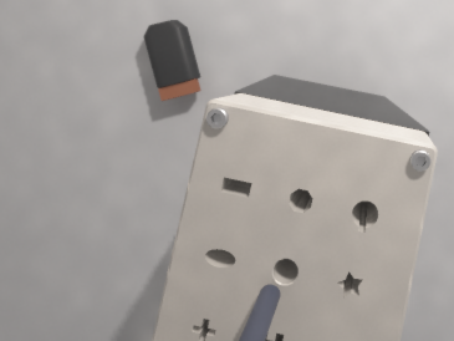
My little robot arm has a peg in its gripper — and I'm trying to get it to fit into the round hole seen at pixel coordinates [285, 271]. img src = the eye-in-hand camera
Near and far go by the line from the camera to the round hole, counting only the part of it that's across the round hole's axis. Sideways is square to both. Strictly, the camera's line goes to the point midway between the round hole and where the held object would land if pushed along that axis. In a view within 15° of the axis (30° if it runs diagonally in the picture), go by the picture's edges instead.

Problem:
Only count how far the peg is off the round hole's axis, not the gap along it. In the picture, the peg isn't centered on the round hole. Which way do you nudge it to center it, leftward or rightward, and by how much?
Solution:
Rightward, 2 mm

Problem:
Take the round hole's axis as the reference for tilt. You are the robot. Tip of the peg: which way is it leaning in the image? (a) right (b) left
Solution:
b

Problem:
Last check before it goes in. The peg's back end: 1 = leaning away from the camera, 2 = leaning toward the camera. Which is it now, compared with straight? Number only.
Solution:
1

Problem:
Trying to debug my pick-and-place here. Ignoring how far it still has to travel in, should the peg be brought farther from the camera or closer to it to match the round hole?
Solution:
Closer

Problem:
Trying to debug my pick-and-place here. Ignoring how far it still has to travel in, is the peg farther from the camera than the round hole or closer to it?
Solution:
Farther
